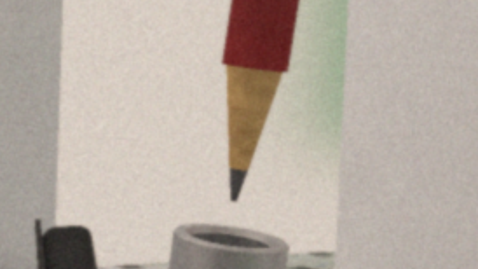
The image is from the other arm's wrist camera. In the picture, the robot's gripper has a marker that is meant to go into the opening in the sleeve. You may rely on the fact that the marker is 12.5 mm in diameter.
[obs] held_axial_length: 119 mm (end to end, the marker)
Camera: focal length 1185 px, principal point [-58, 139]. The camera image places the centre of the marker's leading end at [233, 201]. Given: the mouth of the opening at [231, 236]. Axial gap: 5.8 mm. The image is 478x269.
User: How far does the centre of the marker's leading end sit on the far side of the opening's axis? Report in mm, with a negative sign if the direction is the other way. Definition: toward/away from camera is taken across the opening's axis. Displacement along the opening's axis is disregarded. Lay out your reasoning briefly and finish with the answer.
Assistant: Leading end at [233, 201], opening at [231, 236]
Gap along the axis ≈ 5.8 mm
Pushed straight in, it lands at [229, 230]
Its miss has a component of 6.0 px farther from the camera
Scale that way ≈ 1.01 px/mm
Offset = 6.0 / 1.01 = 5.9 mm
Final answer: 5.9

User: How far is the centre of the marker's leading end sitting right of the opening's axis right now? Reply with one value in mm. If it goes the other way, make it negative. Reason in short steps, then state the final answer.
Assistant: Leading end at [233, 201], opening at [231, 236]
Gap along the axis ≈ 5.8 mm
Pushed straight in, it lands at [229, 230]
Its miss has a component of 2.1 px left
Scale that way ≈ 5.34 px/mm
Offset = 2.1 / 5.34 = 0.4 mm
Final answer: -0.4

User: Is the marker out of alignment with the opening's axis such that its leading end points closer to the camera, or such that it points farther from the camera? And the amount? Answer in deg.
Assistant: closer, 2°

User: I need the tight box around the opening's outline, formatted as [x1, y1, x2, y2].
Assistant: [191, 227, 271, 246]

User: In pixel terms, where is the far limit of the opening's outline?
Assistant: [232, 229]

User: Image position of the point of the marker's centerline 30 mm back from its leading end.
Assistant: [257, 48]

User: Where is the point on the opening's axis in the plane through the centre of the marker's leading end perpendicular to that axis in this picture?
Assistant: [235, 206]

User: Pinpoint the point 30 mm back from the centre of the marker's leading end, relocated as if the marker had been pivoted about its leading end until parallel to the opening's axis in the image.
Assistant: [254, 47]
